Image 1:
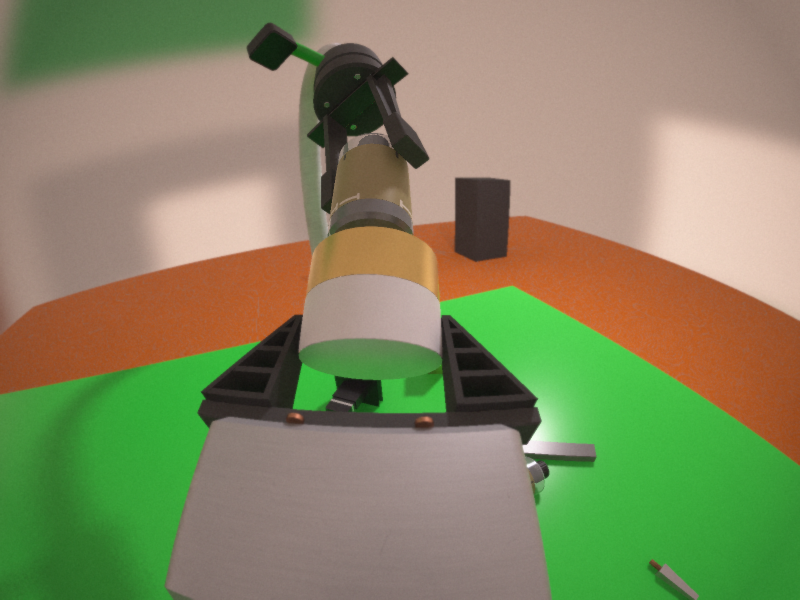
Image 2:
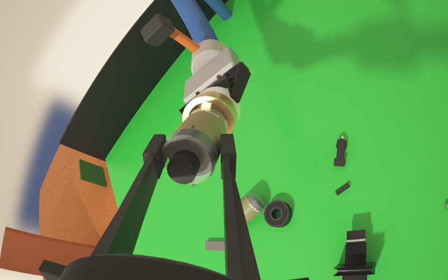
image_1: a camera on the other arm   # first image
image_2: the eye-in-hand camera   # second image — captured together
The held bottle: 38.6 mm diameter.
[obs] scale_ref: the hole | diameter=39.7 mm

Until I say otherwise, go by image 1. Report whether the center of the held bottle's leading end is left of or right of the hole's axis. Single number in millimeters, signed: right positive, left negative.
-2.2
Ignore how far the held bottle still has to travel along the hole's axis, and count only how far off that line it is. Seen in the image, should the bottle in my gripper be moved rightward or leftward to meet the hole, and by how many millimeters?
Rightward, 2.2 mm
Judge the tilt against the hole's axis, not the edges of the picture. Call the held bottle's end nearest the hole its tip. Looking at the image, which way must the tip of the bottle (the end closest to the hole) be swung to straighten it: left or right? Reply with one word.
left
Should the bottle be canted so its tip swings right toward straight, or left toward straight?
Left
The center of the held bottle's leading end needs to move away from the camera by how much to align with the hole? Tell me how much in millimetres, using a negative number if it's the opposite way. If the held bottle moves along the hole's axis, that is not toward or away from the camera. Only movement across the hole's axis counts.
-2.0
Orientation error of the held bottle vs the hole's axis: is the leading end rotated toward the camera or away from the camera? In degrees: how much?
toward, 2 degrees
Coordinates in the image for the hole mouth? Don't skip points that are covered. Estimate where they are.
[374, 266]
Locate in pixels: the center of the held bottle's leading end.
[370, 245]
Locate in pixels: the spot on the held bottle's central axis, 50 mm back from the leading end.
[372, 173]
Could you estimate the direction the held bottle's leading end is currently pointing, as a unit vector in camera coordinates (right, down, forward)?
[0.04, 0.88, -0.48]
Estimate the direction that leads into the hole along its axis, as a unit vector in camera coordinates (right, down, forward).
[0.01, 0.89, -0.45]
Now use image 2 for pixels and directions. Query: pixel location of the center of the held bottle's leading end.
[207, 127]
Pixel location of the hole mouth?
[207, 122]
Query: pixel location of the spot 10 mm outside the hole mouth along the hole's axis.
[204, 126]
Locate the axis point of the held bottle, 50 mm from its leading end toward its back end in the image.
[191, 153]
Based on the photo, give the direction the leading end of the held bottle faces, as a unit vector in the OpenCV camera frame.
[0.18, -0.42, 0.89]
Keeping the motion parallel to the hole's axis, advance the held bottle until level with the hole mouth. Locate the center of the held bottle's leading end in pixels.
[210, 122]
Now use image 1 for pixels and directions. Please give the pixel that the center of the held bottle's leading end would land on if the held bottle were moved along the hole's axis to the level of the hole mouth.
[368, 268]
